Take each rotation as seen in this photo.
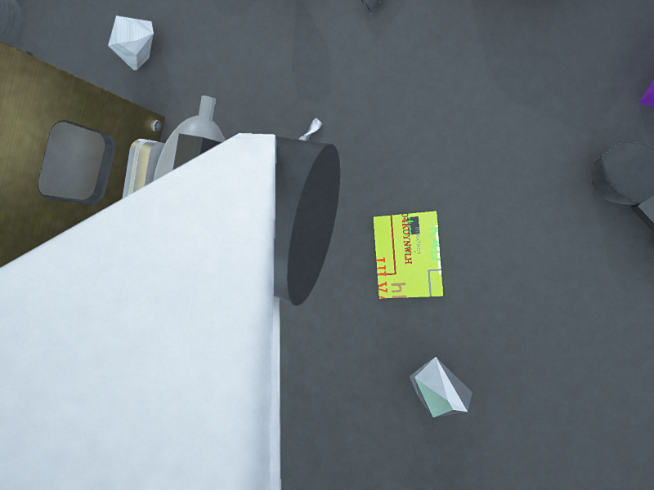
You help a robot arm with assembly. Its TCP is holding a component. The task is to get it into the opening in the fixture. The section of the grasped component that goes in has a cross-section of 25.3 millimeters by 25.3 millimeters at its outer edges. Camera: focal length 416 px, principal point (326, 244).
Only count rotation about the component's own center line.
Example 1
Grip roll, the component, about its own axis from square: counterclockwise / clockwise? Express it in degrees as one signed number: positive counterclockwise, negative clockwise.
-24
